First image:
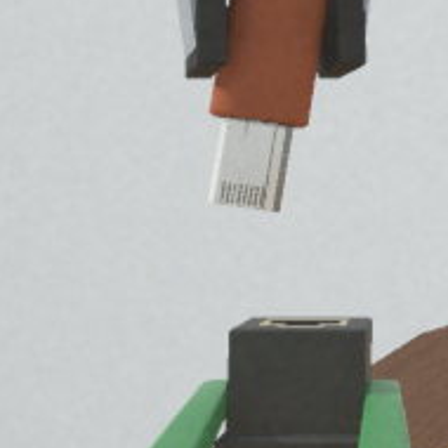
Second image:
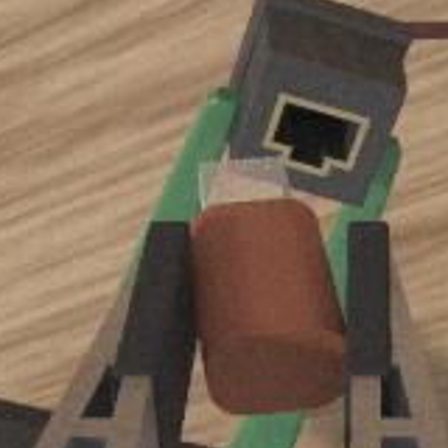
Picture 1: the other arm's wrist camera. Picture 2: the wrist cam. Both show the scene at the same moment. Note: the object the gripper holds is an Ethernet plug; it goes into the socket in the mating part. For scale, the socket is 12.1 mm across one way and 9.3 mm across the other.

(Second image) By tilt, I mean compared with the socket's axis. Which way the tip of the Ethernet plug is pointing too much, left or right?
It points too much to the left.
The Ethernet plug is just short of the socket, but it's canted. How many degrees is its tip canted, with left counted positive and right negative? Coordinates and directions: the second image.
+7°
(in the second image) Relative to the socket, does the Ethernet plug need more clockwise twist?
Yes.
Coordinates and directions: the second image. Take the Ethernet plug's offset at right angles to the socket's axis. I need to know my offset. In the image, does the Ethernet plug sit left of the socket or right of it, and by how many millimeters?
Left of it, 10.9 mm
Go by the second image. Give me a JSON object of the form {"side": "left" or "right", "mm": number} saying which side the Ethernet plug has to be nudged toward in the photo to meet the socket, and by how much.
{"side": "right", "mm": 10.9}
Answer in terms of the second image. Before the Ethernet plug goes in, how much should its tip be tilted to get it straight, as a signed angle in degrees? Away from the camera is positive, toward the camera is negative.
+2°
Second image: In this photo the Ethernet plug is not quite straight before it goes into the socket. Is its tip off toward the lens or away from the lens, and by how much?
Toward the lens, 2°
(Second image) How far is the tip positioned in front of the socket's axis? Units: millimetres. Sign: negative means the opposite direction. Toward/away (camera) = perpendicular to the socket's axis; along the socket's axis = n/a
+2.6
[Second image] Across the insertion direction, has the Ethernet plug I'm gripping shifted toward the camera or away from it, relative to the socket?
It has shifted toward the camera.
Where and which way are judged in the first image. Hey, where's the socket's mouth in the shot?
(305, 322)
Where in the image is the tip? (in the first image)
(243, 207)
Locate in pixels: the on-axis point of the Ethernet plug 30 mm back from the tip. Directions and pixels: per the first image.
(272, 39)
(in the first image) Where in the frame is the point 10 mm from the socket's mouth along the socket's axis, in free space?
(306, 262)
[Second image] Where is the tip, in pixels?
(241, 178)
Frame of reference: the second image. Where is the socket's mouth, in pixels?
(316, 132)
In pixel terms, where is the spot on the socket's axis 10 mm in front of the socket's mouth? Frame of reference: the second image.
(317, 164)
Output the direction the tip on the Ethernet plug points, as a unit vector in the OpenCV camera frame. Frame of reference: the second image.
[-0.17, -0.59, 0.79]
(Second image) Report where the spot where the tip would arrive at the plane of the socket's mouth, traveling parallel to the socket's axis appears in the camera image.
(243, 116)
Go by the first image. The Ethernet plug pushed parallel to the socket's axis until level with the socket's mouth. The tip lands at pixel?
(238, 323)
